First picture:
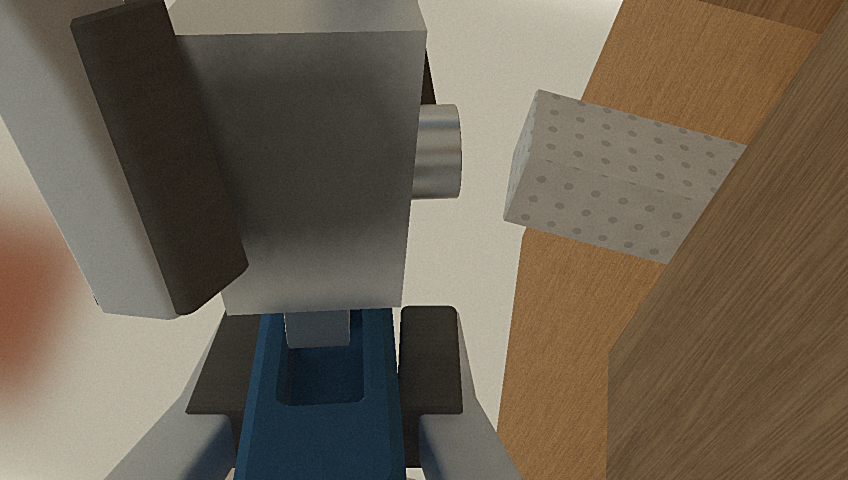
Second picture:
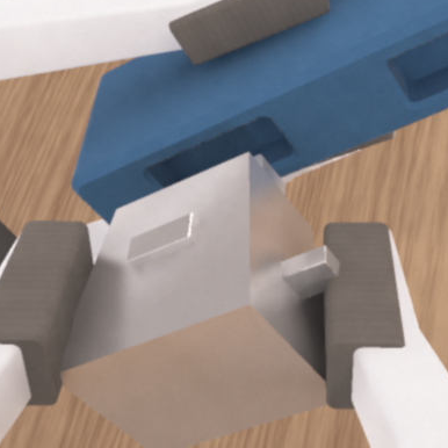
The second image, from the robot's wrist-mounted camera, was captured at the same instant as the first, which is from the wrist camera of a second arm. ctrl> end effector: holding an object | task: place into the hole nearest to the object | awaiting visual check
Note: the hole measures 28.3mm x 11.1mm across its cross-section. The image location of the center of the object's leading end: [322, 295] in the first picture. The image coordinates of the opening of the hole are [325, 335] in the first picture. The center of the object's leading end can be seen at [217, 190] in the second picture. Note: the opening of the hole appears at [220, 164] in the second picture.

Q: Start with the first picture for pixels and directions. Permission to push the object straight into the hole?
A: Yes. It's lined up and straight, so push it straight in.
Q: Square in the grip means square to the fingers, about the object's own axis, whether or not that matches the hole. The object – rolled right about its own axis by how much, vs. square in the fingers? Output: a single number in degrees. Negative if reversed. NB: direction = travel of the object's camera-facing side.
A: +29.8
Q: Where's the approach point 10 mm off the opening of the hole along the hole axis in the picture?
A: [321, 280]
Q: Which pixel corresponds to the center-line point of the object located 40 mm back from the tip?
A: [300, 21]
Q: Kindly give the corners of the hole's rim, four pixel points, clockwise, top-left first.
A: [294, 285], [361, 282], [364, 396], [281, 401]
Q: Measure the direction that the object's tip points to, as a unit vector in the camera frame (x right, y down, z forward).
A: [0.00, 0.87, 0.50]
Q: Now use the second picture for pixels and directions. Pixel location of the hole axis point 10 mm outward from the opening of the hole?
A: [216, 200]
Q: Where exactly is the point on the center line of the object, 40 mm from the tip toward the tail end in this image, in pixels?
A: [199, 370]
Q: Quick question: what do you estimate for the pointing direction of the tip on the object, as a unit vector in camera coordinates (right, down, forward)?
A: [0.02, -0.68, 0.73]
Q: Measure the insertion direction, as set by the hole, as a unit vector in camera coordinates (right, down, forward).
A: [0.02, -0.68, 0.73]
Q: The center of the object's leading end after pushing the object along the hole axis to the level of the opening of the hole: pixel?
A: [220, 164]
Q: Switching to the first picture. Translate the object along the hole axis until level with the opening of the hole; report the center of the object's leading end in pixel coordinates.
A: [325, 335]
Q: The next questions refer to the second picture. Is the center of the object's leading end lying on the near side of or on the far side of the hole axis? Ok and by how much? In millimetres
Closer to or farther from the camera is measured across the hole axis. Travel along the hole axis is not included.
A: 0 mm
